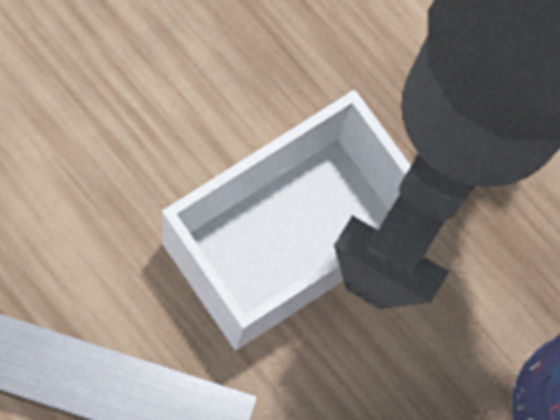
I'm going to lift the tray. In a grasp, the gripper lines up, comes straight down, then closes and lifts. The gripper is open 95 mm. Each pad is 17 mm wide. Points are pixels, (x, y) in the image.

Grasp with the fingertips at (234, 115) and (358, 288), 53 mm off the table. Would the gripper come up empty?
Yes.
